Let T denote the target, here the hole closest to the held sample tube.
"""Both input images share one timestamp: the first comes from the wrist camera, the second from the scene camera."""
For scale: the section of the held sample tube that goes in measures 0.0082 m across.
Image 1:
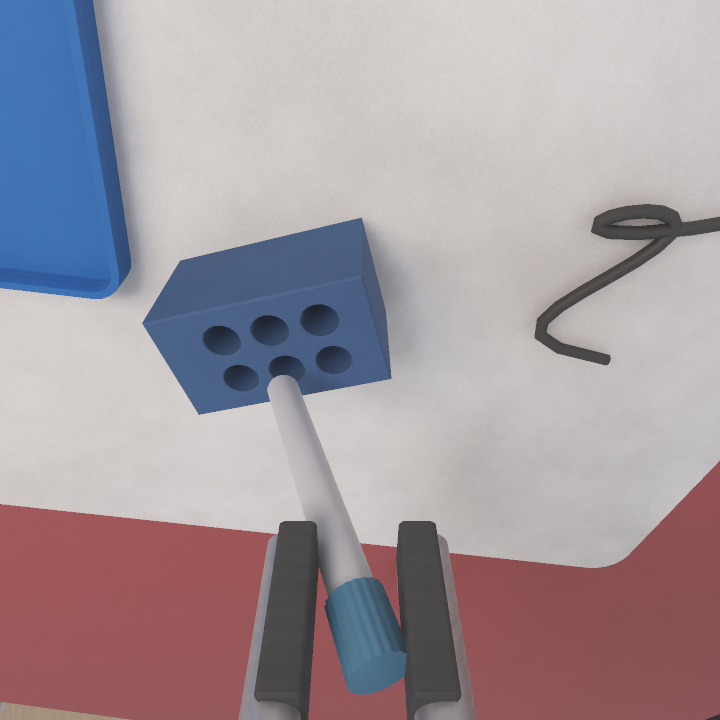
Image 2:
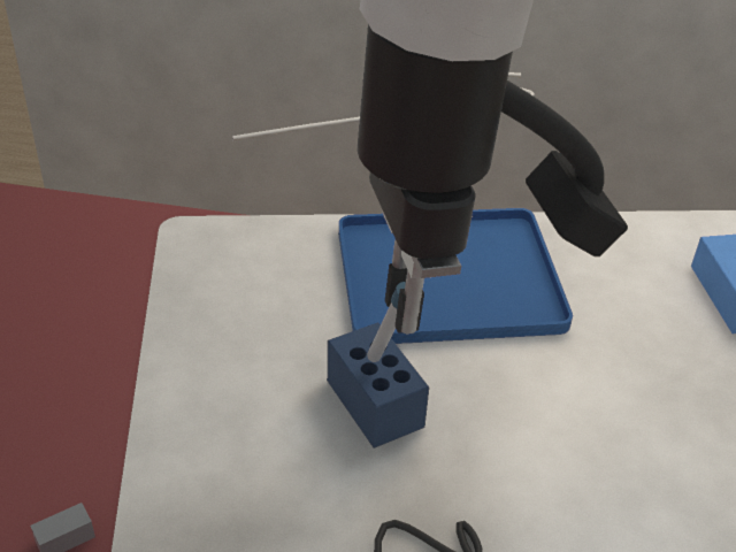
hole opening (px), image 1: [287, 370]
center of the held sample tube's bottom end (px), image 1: [282, 386]
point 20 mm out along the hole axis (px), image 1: [278, 420]
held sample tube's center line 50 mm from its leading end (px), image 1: [332, 532]
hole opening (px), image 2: [369, 368]
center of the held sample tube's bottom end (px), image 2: [373, 356]
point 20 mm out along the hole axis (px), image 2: [370, 344]
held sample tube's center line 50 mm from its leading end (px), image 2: [394, 314]
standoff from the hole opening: 9.6 mm
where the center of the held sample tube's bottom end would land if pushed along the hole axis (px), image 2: [373, 367]
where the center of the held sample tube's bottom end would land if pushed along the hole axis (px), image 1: [286, 363]
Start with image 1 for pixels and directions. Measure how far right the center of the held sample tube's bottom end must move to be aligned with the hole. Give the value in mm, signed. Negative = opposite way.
0.6
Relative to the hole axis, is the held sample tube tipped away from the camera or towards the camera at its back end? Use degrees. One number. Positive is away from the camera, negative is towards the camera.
-10
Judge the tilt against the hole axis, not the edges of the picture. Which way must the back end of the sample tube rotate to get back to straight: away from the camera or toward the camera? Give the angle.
Away from the camera, 10°
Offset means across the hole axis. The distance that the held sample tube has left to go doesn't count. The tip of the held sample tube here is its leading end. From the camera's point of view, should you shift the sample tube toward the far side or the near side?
The far side
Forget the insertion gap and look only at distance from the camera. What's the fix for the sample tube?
Move it away from the camera.
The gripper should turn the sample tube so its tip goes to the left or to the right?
So the tip goes to the right.
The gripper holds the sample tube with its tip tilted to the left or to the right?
The tip is tilted to the left.
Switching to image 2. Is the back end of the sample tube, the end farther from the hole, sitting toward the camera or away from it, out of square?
Toward the camera
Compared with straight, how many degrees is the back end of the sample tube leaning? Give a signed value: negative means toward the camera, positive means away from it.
-16°
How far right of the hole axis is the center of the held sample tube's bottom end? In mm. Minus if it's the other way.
2.3
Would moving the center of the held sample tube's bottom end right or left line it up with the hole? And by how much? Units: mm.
left, 2.3 mm
